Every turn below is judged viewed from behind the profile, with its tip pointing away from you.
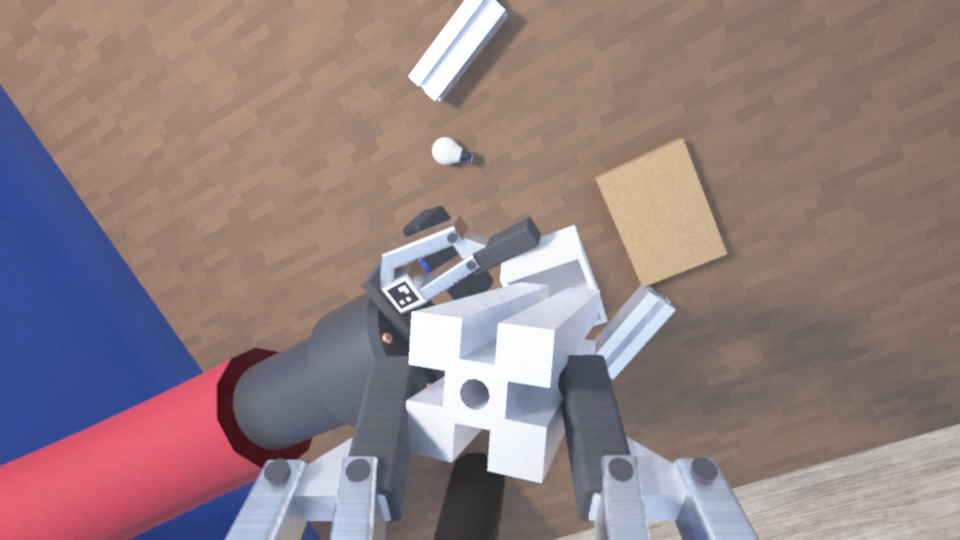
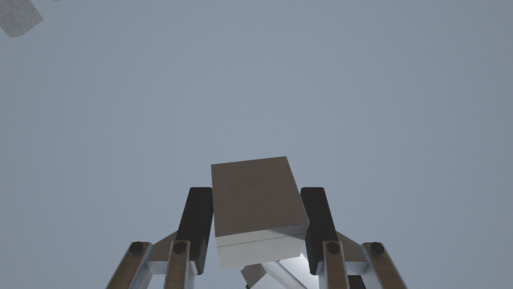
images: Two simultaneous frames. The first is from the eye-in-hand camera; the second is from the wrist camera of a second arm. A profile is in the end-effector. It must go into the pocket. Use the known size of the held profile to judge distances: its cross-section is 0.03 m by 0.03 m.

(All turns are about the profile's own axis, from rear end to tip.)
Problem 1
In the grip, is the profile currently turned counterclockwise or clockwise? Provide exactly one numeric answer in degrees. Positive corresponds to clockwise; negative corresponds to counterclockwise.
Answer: +5
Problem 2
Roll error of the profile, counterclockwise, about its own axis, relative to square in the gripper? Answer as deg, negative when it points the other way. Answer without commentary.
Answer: -5
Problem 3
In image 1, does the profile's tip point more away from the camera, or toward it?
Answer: away
